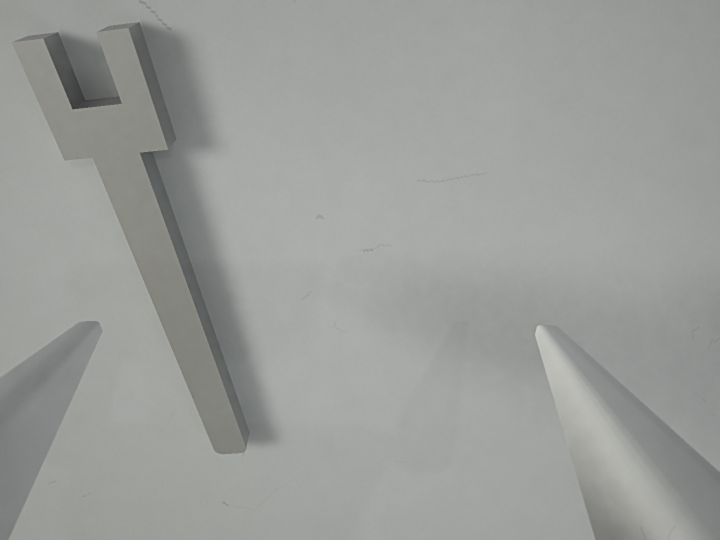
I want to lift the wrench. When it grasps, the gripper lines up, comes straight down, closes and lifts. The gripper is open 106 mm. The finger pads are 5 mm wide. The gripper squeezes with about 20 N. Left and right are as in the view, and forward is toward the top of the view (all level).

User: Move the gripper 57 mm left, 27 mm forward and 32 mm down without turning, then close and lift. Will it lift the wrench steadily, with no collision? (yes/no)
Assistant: no
